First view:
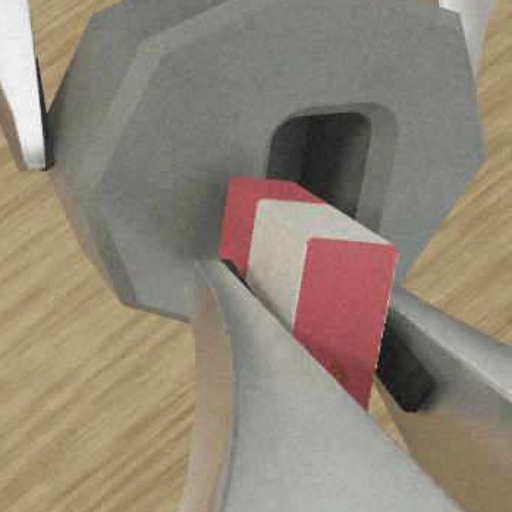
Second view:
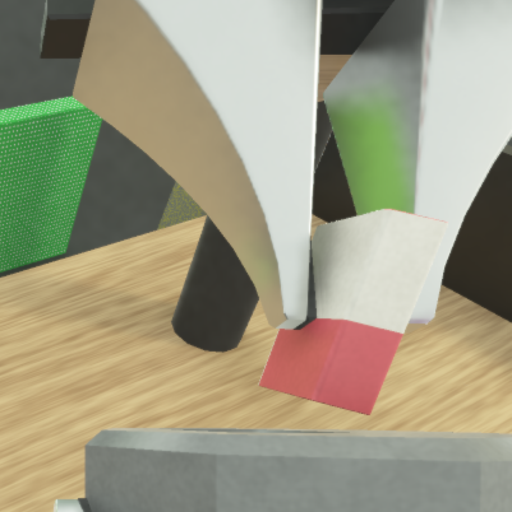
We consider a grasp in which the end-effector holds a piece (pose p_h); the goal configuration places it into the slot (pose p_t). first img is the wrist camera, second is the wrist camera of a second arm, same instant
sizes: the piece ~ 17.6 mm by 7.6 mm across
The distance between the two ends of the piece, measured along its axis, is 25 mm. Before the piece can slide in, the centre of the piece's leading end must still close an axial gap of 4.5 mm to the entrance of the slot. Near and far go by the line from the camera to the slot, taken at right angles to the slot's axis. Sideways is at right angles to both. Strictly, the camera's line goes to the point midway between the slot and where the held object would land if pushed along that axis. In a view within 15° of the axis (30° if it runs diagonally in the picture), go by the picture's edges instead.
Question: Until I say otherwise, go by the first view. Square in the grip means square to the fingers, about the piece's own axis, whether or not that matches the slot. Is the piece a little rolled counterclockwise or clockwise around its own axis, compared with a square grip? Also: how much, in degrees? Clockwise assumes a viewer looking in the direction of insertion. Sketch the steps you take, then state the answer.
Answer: Across its leading end, its midline runs from (243, 308) to (263, 178)
Square in the fingers, that would run from (244, 308) to (261, 178)
So it's rolled about 1° clockwise
So: 1° clockwise
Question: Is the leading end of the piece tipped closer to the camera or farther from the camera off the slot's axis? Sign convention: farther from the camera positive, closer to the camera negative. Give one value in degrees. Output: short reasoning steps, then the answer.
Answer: Leading end at (252, 244)
20 mm back along its center line: (316, 307)
If it were straight, that would be at (365, 339)
The difference has a component of 49.5 px closer to the camera
At about 8.03 px/mm, that's 49.5 / 8.03 = 6.2 mm
Its tail end leans asin(6.2 / 20) = 18° that way, so its leading end points farther from the camera
So: 18
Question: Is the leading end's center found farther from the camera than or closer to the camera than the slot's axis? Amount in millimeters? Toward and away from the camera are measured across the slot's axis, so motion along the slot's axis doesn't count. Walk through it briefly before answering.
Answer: The first view: leading end at (252, 244), slot at (321, 200)
The second view: leading end at (308, 399), slot at (241, 430)
Let g be the gap along the axis, d the offset away from the first view's camera, and s the offset downward in the first view
s ≈ 9.6 mm
In the first view it looks -2.1 mm out along the axis: 0.68 g + 0.73 d - 0.04 s = -2.1
In the second view it looks 4.6 mm out along the axis: 1.0 g + 0.02 s = 4.6
Solving: g = 4.4 mm, d = -6.5 mm
So: 6.5 mm closer
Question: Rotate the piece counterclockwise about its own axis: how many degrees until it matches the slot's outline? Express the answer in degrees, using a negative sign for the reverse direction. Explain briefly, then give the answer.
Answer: Across its leading end, its midline runs from (243, 308) to (263, 178)
Matched to the slot, that would run from (250, 309) to (255, 178)
So it's rolled about 5° clockwise
So: 5
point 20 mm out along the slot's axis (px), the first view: (446, 281)
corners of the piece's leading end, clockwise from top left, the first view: (229, 176), (297, 181), (275, 312), (211, 304)
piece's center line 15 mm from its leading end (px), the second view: (348, 296)
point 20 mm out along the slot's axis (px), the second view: (242, 286)
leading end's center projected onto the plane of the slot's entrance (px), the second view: (308, 430)
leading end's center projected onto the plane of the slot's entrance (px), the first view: (233, 228)
